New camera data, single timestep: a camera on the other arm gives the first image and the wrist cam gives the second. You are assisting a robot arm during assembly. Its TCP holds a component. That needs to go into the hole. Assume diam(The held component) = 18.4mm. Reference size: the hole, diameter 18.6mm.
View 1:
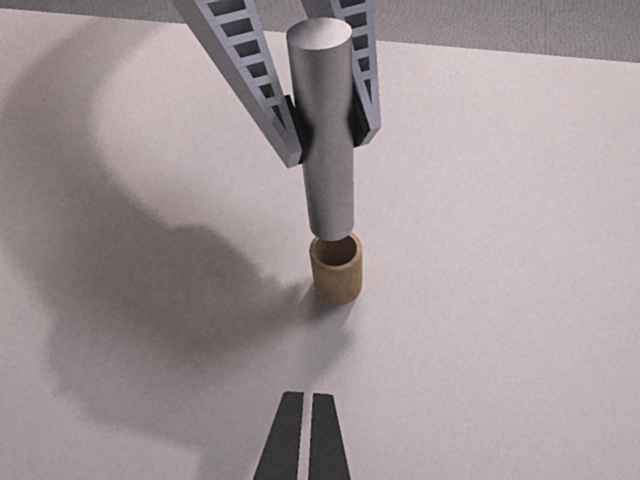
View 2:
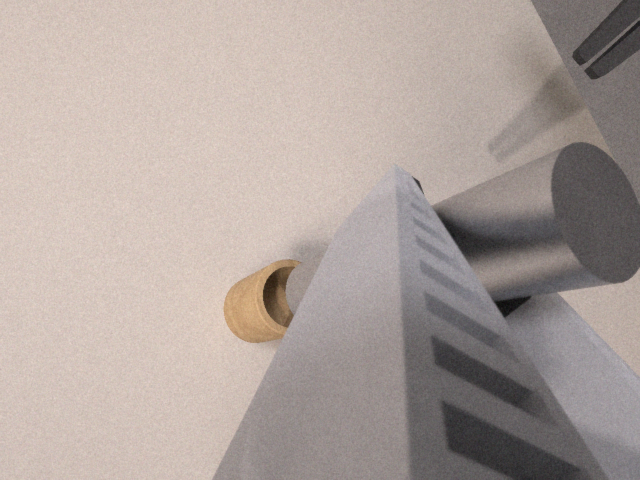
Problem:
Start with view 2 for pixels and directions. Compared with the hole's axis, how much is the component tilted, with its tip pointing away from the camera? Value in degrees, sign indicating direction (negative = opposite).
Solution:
2
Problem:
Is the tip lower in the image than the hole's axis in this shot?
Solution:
Yes
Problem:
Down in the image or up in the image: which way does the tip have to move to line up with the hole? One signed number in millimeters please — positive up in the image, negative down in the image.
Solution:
1
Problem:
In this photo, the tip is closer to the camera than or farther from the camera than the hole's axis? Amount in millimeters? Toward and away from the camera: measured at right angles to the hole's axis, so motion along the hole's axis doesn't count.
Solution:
Closer, 1 mm
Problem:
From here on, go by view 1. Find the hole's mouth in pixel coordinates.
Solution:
[335, 248]
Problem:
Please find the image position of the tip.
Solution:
[331, 223]
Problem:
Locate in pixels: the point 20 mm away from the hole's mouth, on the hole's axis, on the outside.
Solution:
[333, 219]
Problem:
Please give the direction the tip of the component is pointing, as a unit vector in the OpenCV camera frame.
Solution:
[0.07, 0.64, 0.76]
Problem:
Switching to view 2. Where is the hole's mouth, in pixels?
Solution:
[291, 296]
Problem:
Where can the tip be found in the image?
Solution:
[316, 292]
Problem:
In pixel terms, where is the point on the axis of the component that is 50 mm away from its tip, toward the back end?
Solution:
[442, 256]
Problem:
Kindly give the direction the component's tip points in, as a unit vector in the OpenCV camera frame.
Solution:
[-0.47, 0.23, 0.86]
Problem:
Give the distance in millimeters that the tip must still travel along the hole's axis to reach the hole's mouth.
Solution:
16 mm
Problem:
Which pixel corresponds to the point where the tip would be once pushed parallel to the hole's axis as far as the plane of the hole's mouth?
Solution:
[291, 301]
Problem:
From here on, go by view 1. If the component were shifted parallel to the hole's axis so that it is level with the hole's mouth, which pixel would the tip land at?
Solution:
[333, 246]
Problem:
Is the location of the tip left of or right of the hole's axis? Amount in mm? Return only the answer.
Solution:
Left, 1 mm
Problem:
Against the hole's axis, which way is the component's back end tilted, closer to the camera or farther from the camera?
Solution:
Farther
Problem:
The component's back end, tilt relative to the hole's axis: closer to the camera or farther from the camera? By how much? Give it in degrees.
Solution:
Farther, 3°
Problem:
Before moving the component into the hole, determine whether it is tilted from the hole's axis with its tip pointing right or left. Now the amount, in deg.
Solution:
0°
